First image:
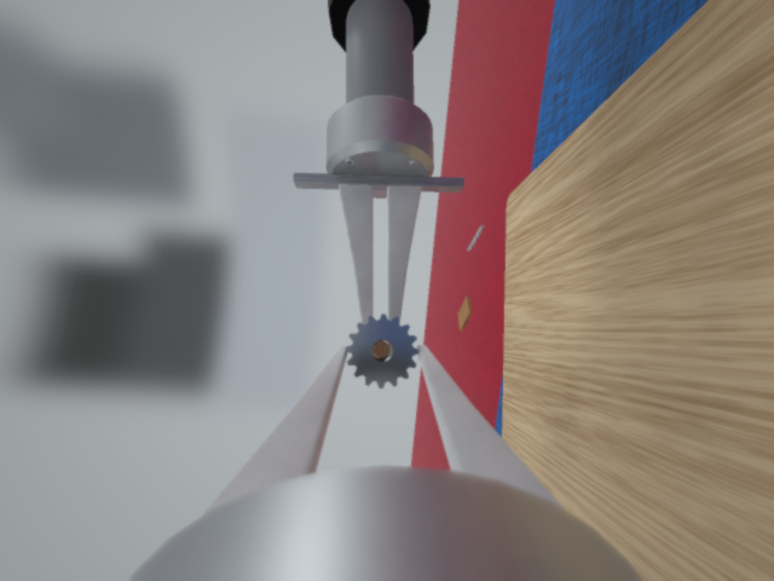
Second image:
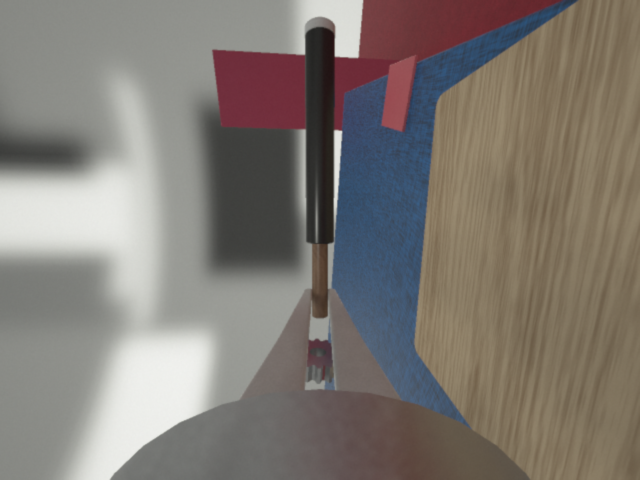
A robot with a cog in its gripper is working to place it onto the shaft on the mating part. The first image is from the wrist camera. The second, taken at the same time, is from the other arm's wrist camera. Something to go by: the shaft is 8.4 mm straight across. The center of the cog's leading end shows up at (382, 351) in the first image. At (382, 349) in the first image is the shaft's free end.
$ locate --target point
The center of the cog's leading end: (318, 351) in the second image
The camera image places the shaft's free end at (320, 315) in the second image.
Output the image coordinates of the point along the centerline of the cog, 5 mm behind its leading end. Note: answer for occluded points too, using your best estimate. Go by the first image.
(382, 350)

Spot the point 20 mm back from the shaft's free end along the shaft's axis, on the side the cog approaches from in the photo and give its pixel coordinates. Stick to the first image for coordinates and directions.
(384, 347)

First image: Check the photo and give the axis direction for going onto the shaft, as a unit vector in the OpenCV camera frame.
[-0.07, 0.21, 0.97]

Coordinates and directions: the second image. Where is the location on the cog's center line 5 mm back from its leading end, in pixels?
(317, 360)

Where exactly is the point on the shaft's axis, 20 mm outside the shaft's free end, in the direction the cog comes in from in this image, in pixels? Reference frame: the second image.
(320, 351)

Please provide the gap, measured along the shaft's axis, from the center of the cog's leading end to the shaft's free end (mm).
21.1

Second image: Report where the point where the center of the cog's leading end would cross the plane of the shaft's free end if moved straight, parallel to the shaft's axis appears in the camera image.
(317, 314)

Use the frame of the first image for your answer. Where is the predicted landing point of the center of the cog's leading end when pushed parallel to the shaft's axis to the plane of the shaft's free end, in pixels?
(380, 352)

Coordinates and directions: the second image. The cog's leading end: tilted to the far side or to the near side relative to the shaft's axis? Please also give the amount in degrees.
1° to the far side

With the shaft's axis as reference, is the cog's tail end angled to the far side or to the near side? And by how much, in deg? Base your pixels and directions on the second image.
1° to the near side

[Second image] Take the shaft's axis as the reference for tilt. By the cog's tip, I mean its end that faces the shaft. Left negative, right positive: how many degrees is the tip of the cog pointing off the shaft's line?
3°
